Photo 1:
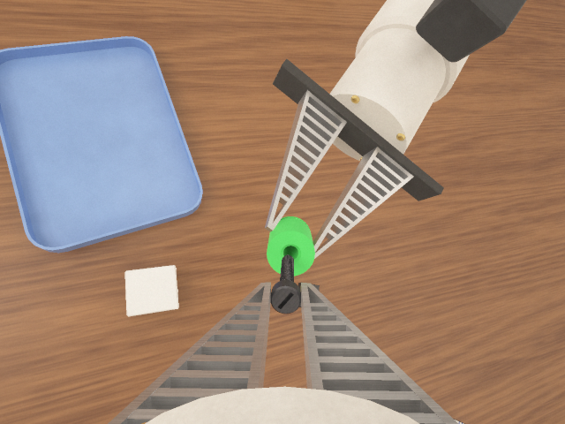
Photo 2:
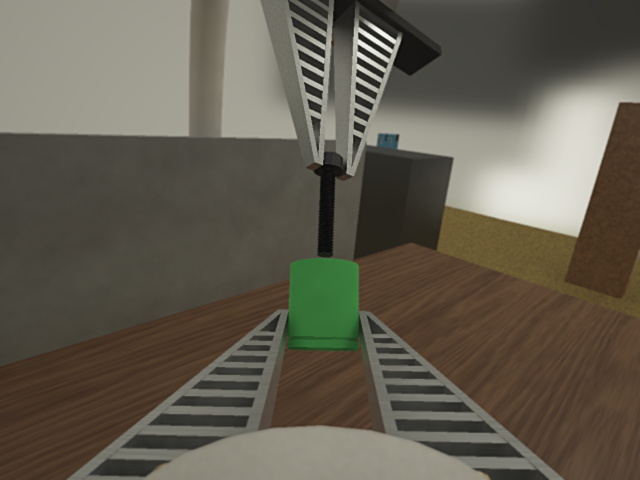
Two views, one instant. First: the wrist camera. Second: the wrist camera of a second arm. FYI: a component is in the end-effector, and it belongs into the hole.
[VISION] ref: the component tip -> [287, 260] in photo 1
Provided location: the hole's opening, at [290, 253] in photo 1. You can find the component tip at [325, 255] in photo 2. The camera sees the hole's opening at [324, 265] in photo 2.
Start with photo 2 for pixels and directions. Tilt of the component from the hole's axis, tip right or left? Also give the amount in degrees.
1° left
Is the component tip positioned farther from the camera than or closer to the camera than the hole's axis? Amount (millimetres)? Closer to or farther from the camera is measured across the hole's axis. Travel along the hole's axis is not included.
2.2 mm farther
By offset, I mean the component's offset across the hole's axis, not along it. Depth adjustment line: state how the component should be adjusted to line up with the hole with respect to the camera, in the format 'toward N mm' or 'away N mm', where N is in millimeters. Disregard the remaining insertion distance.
toward 2.2 mm
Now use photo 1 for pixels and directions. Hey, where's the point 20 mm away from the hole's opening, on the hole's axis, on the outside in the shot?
[291, 270]
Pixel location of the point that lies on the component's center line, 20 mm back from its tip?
[286, 278]
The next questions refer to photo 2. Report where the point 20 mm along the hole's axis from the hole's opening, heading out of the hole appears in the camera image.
[325, 212]
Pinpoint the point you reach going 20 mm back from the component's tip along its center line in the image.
[326, 203]
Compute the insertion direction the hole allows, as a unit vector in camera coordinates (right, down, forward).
[-0.02, 0.96, -0.27]
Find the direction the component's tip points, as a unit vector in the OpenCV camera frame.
[-0.04, 0.96, -0.29]
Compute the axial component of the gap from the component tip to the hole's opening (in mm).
4.2
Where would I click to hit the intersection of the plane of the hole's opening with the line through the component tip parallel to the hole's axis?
[324, 267]
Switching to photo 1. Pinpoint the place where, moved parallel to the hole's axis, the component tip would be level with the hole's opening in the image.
[287, 257]
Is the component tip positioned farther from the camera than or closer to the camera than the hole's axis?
farther
